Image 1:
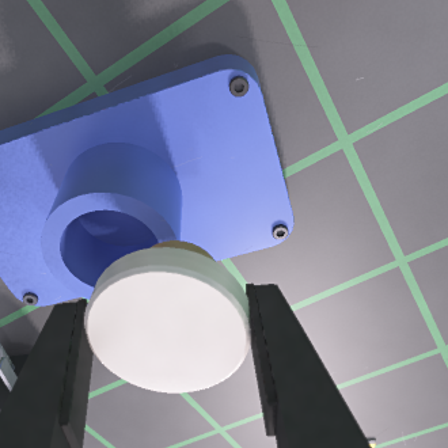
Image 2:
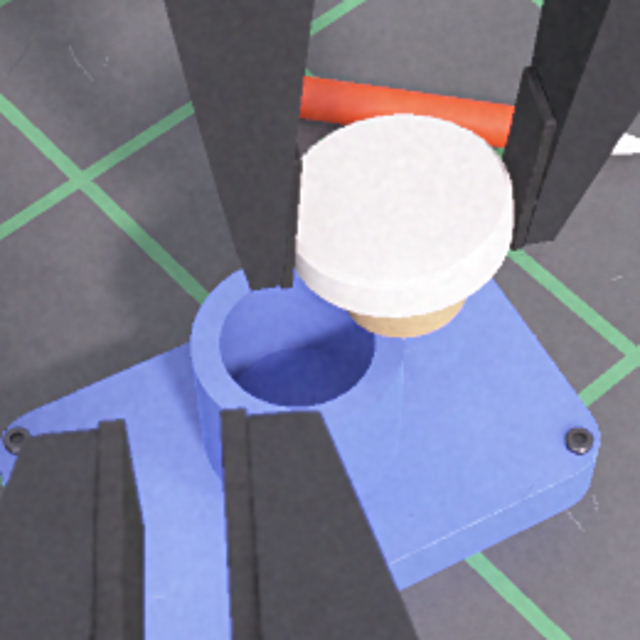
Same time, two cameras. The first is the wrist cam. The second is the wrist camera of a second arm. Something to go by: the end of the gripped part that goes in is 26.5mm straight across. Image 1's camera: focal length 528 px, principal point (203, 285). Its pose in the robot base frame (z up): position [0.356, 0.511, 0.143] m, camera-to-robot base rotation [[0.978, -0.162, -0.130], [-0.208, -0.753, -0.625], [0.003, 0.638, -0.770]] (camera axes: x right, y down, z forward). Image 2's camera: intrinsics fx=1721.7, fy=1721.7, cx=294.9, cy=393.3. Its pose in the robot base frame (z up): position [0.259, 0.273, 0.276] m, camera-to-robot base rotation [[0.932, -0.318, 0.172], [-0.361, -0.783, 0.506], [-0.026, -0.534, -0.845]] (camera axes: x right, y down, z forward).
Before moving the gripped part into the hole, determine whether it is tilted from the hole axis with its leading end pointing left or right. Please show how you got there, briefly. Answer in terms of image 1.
Leading end at (178, 276)
20 mm back along its center line: (168, 327)
If it were straight, that would be at (175, 331)
The difference has a component of 7.8 px left
At about 4.41 px/mm, that's 7.8 / 4.41 = 1.8 mm
Its back end leans asin(1.8 / 20) = 5° that way, so its leading end points right
=> right
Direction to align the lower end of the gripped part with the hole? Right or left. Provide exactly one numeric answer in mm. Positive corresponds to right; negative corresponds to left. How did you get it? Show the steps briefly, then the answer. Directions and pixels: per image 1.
Leading end at (178, 276), hole at (110, 253)
Gap along the axis ≈ 10.8 mm
Pushed straight in, it lands at (179, 251)
Its miss has a component of 68.1 px right
Scale that way ≈ 3.7 px/mm
Offset = 68.1 / 3.7 = 18.4 mm
=> -18.4
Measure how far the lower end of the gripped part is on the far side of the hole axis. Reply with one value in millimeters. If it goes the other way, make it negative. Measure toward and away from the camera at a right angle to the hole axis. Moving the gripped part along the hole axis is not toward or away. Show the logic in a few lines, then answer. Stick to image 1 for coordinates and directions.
Image 1: leading end at (178, 276), hole at (110, 253)
Image 2: leading end at (404, 287), hole at (297, 340)
Let g be the gap along the axis, d the offset away from image 1's camera, and s the offset to the right in image 1
s ≈ 18.4 mm
In image 1 it looks 2.0 mm out along the axis: 0.61 g + 0.79 d - 0.08 s = 2.0
In image 2 it looks 8.3 mm out along the axis: 0.56 g - 0.83 d - 0.05 s = 8.3
Solving: g = 10.7 mm, d = -3.9 mm
=> -3.9
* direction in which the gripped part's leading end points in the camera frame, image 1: [0.08, -0.58, 0.81]
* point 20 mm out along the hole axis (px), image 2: (294, 273)
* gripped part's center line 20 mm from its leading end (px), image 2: (396, 209)
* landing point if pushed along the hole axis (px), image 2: (402, 323)
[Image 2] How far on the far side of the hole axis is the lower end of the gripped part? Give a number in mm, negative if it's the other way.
+3.8
